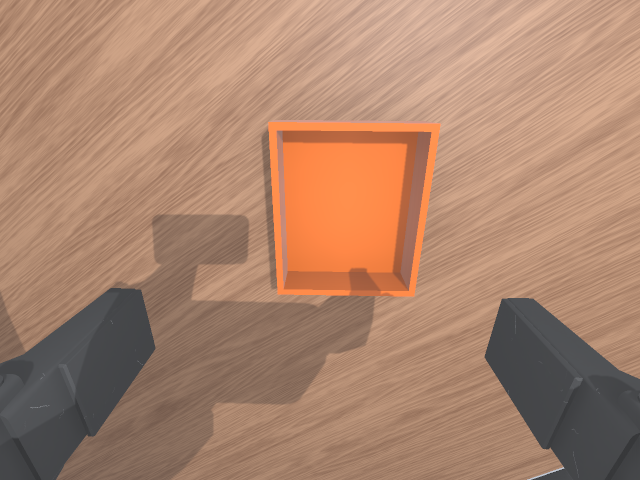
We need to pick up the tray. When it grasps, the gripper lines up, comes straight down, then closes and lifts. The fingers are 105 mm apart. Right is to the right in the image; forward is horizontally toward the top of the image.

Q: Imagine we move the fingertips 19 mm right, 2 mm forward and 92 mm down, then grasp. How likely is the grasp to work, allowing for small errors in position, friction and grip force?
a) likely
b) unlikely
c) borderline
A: c

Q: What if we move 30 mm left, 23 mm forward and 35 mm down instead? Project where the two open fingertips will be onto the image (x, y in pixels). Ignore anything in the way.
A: [105, 210] and [379, 217]

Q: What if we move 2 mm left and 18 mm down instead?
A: [168, 288] and [460, 295]

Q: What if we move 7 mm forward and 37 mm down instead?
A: [192, 248] and [450, 254]

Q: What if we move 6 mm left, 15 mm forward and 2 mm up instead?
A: [112, 279] and [484, 288]

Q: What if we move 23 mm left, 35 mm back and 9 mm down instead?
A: [120, 378] and [397, 385]

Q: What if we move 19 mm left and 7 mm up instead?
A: [71, 334] and [436, 343]

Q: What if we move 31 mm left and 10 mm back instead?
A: [59, 343] and [386, 352]
